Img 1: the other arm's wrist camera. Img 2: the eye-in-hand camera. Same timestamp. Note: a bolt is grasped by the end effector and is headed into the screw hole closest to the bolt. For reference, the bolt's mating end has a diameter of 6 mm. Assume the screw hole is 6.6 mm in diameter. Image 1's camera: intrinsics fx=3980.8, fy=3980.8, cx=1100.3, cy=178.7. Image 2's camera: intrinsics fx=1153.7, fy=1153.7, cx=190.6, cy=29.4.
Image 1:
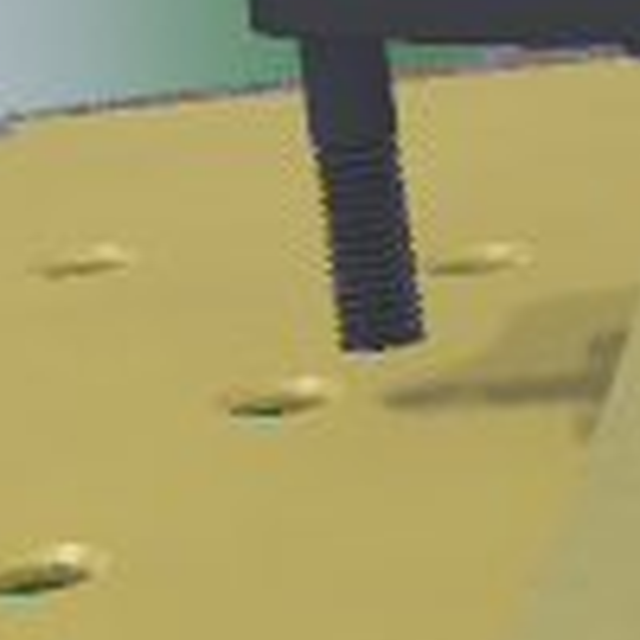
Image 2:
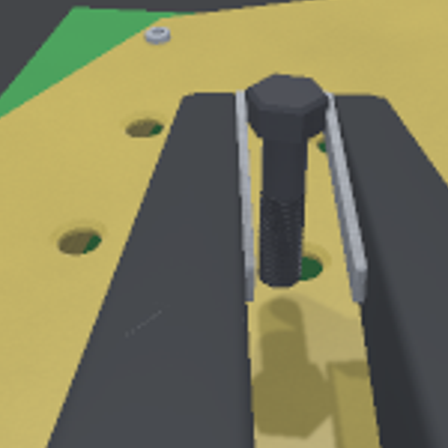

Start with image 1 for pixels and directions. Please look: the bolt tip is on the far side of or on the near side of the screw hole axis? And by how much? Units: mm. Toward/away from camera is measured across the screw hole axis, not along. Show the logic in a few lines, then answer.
Image 1: bottom at (382, 342), screw hole at (278, 395)
Image 2: bottom at (279, 275), screw hole at (299, 261)
Let g be the gap along the axis, d the offset away from image 1's camera, and s the offset to the right in image 1
s ≈ 7.2 mm
In image 1 it looks 2.6 mm out along the axis: 0.96 g + 0.28 d = 2.6
In image 2 it looks -2.8 mm across the axis (right is positive): 0.97 d + 0.24 s = -2.8
Solving: g = 4.1 mm, d = -4.7 mm
Answer: near side, 4.7 mm
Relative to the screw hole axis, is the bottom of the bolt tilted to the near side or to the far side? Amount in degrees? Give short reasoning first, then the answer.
If it were straight, the bolt would be seen about 75° from end-on
It's seen about 80° from end-on
Its top leans 80 - 75 = 5° to the far side, so its bottom points to the near side
Answer: near side, 5°
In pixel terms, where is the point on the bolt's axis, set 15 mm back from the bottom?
(352, 119)
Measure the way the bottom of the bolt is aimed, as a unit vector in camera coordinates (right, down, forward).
[0.10, 0.98, 0.16]
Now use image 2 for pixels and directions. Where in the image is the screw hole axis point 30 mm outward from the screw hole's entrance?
(291, 76)
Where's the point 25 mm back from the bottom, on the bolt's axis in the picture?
(286, 113)
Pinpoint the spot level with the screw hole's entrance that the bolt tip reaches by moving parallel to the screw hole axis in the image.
(280, 299)
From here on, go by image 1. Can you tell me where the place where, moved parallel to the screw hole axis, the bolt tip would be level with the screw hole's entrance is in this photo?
(389, 400)
